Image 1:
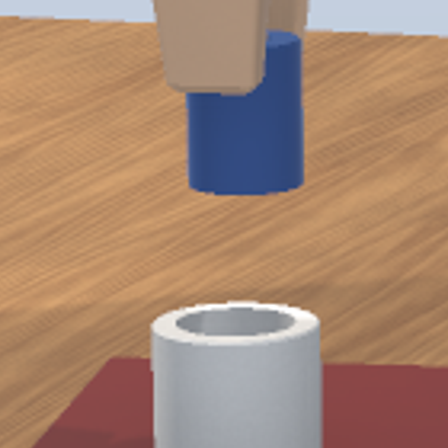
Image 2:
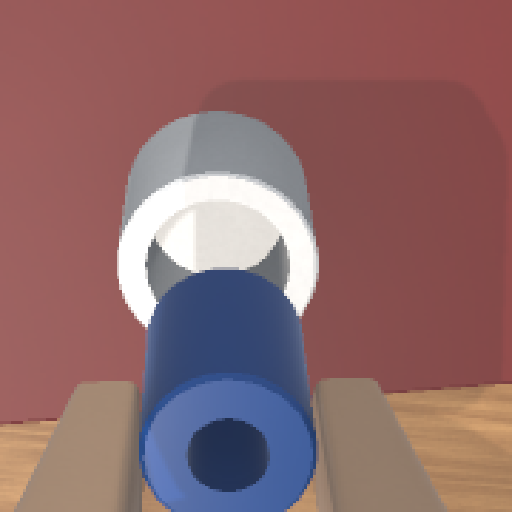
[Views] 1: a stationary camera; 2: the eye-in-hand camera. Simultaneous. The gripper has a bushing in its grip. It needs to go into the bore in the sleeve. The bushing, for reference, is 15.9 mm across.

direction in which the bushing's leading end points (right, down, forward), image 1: [0.04, 0.96, 0.27]
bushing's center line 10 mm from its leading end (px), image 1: (244, 111)
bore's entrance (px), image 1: (235, 321)
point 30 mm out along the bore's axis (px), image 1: (231, 109)
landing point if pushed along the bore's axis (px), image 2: (222, 251)
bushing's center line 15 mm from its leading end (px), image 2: (227, 422)
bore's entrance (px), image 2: (217, 267)
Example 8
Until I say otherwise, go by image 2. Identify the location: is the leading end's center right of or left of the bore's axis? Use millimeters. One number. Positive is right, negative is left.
0.6
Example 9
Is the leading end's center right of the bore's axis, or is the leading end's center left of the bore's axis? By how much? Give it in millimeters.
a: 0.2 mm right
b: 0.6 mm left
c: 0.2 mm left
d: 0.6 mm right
d
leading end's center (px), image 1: (246, 183)
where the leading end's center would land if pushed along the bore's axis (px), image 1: (248, 323)
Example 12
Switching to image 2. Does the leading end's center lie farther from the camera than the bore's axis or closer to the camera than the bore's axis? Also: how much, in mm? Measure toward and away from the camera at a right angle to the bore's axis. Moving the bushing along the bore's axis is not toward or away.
2.0 mm closer
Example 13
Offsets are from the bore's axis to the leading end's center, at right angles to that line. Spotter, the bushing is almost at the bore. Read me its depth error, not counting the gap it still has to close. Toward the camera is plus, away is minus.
+2.0 mm
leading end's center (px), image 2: (224, 339)
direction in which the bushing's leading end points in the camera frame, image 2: [0.01, -0.24, 0.97]
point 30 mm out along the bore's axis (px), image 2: (219, 412)
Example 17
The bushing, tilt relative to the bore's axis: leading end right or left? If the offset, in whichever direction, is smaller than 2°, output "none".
none
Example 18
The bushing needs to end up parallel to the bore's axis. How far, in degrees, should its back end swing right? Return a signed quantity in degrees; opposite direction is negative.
0
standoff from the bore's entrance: 19.9 mm
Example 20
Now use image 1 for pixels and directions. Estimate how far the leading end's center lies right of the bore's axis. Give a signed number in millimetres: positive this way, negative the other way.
1.8
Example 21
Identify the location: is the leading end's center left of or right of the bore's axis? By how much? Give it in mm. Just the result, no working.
1.8 mm right
